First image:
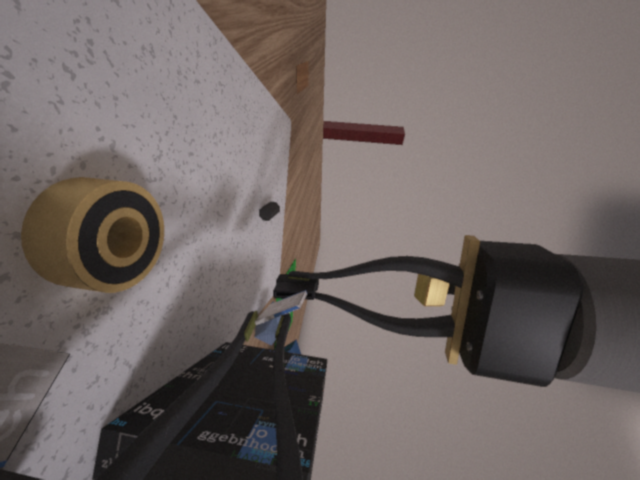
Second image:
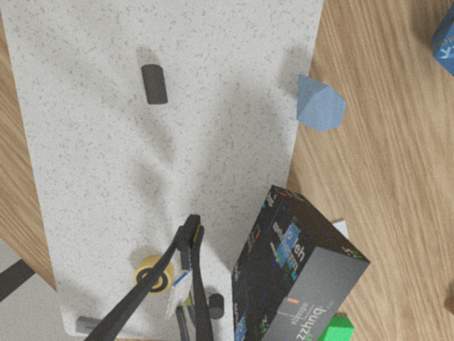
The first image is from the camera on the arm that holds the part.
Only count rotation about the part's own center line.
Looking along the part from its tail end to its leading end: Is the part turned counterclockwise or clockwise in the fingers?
Counterclockwise
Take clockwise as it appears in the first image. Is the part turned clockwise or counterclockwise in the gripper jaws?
Counterclockwise
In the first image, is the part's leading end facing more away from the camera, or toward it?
Away
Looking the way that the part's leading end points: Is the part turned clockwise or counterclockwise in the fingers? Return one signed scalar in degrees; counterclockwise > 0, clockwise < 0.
+23
